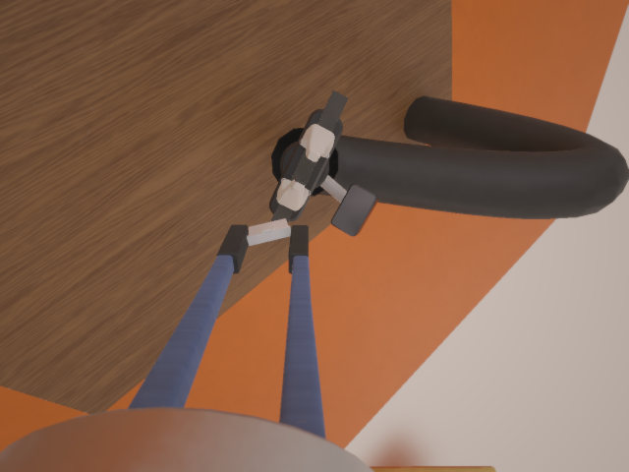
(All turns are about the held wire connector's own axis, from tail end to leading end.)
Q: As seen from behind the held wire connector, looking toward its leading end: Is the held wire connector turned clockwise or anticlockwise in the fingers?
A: anticlockwise
